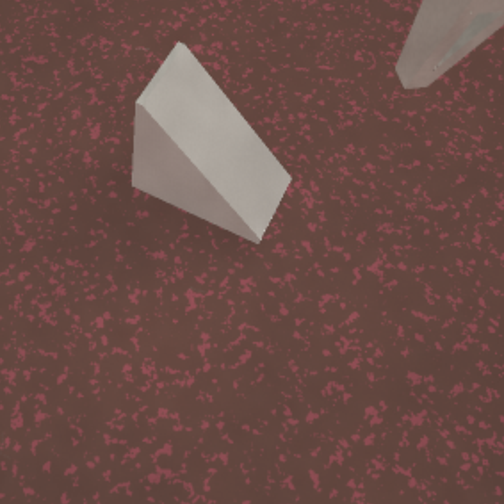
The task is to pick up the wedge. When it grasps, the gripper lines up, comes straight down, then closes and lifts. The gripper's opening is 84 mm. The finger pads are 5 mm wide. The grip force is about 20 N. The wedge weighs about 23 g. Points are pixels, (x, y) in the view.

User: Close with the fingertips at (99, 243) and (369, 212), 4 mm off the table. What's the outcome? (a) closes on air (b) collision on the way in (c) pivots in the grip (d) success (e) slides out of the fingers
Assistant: e
